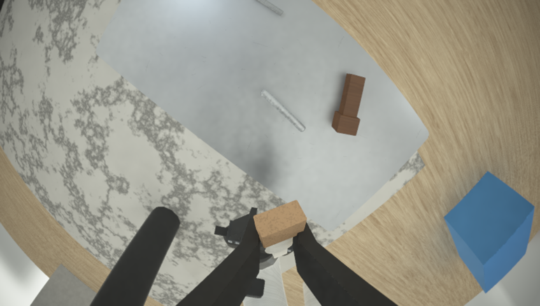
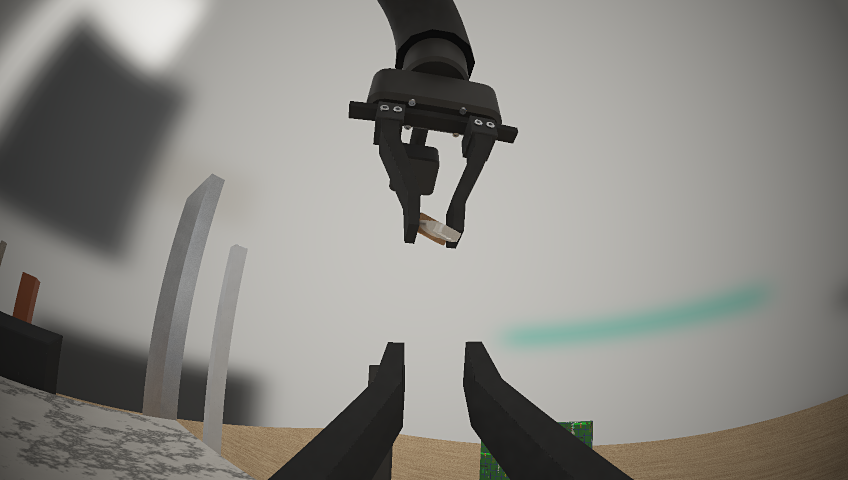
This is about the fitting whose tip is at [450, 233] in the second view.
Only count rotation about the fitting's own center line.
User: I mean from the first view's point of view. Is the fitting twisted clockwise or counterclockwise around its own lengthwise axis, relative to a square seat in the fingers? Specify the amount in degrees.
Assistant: Counterclockwise, 21.4°

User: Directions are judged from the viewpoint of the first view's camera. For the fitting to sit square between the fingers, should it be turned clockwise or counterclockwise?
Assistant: Clockwise

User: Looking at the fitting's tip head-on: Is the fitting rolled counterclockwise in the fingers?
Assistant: No

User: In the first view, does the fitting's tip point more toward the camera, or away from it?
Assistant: Away
